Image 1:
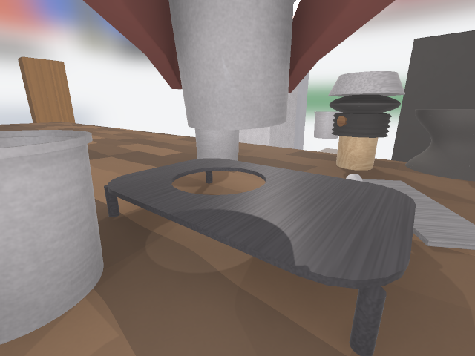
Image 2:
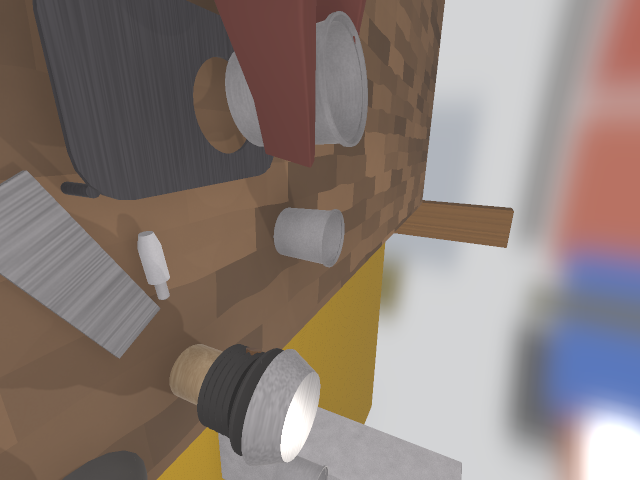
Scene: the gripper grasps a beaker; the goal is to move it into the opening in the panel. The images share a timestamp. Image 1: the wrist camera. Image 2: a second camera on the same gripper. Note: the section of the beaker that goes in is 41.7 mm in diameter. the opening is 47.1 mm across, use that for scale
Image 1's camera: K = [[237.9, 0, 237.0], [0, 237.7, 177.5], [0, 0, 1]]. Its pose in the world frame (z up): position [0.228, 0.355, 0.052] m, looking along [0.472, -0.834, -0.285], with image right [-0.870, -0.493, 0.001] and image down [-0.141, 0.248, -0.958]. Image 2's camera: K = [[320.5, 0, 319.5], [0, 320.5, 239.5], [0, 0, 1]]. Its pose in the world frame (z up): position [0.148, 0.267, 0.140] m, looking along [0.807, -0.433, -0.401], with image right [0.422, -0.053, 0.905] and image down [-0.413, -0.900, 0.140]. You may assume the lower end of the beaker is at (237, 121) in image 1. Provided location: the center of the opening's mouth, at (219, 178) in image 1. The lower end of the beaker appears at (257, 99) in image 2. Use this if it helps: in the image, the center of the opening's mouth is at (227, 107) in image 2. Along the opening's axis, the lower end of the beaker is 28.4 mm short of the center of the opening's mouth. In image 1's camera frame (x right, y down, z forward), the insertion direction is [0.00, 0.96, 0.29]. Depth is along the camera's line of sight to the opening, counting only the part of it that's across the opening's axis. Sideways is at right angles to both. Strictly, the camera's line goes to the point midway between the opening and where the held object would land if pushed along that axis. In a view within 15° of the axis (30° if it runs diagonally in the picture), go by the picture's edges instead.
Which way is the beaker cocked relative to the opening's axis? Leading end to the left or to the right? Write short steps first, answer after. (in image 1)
Leading end at (237, 121)
30 mm back along its center line: (233, 42)
If it were straight, that would be at (237, 43)
The difference has a component of 3.9 px to the left
At about 2.56 px/mm, that's 3.9 / 2.56 = 1.5 mm
Its rear end leans asin(1.5 / 30) = 3° that way, so its leading end points to the right
Final answer: right
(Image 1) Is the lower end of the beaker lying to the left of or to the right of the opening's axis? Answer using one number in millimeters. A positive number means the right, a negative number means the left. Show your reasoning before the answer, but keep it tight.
Leading end at (237, 121), opening at (219, 178)
Gap along the axis ≈ 28.4 mm
Pushed straight in, it lands at (237, 184)
Its miss has a component of 17.8 px to the right
Scale that way ≈ 2.07 px/mm
Offset = 17.8 / 2.07 = 8.6 mm
Final answer: 8.6
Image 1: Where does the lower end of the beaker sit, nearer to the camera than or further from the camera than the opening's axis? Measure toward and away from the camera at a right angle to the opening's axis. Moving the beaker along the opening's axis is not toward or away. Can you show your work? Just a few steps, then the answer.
Image 1: leading end at (237, 121), opening at (219, 178)
Image 2: leading end at (257, 99), opening at (227, 107)
Let g be the gap along the axis, d the offset away from image 1's camera, and s the offset to the right in image 1
s ≈ 8.6 mm
In image 1 it looks 24.2 mm out along the axis: 0.96 g + 0.29 d - 0.01 s = 24.2
In image 2 it looks -3.2 mm across the axis (down is positive): 0.82 d + 0.57 s = -3.2
Solving: g = 28.3 mm, d = -9.9 mm
Final answer: nearer
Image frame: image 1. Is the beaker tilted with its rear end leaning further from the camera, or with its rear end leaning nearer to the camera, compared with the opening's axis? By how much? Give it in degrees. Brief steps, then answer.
If it were straight, the beaker would be seen about 87° from end-on
It's seen about 82° from end-on
Its rear end leans 87 - 82 = 5° nearer to the camera, so its leading end points further from the camera
Final answer: nearer, 5°
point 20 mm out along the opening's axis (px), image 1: (218, 138)
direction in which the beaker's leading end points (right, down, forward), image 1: [0.05, 0.93, 0.36]
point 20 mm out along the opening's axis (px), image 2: (259, 106)
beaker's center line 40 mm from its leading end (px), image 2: (338, 85)
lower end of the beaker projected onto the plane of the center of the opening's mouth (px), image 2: (209, 101)
